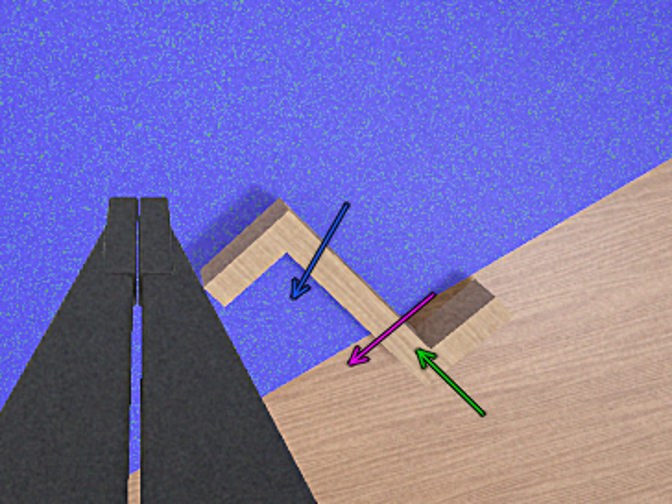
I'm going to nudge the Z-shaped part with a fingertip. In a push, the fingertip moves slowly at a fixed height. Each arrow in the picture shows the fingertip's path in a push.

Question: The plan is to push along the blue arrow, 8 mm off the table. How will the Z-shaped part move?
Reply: It slides, and turns counterclockwise by about 30° (seen from above).
